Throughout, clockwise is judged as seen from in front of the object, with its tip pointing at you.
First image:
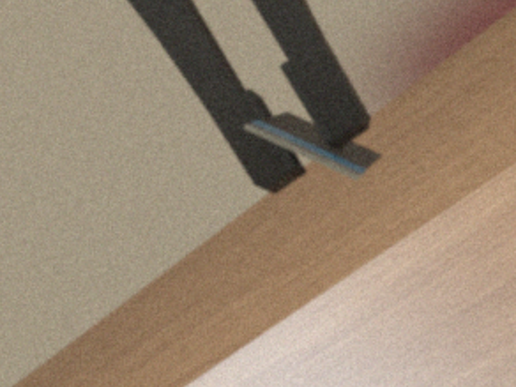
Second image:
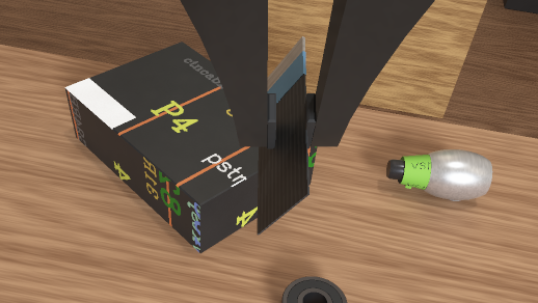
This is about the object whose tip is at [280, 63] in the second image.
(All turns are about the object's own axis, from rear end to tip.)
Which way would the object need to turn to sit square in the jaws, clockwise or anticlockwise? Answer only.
Clockwise
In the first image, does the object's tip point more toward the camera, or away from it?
Toward
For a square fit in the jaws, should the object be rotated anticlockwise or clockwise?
Clockwise
